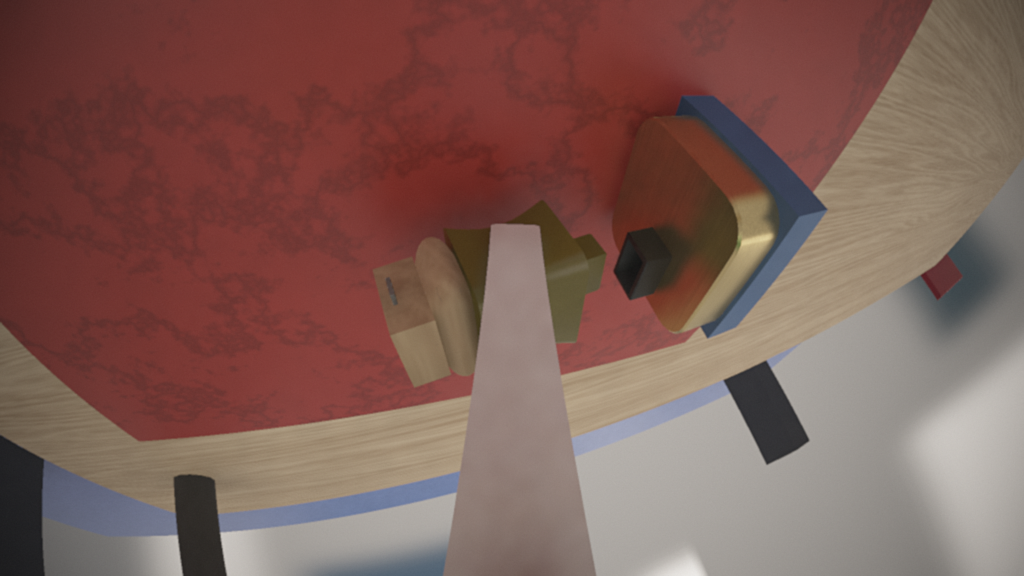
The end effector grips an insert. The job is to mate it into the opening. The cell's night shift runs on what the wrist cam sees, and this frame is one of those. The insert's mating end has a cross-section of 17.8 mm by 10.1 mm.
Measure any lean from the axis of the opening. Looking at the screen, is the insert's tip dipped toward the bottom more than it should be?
No
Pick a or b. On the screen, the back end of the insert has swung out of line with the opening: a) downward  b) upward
a
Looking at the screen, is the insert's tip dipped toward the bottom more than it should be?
No
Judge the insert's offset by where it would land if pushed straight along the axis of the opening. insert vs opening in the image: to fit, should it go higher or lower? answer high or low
low
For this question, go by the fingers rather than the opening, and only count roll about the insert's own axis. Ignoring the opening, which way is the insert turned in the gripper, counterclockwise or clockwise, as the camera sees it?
It's turned counterclockwise in the gripper.
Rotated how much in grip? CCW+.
+4°
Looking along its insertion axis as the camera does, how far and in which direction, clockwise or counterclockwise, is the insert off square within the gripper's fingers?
It's 4° counterclockwise off square in the fingers.
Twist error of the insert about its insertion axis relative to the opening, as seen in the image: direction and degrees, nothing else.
counterclockwise 5°
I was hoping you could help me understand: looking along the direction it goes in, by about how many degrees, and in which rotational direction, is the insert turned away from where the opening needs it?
5° counterclockwise
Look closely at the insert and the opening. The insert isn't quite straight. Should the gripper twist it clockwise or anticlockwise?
clockwise
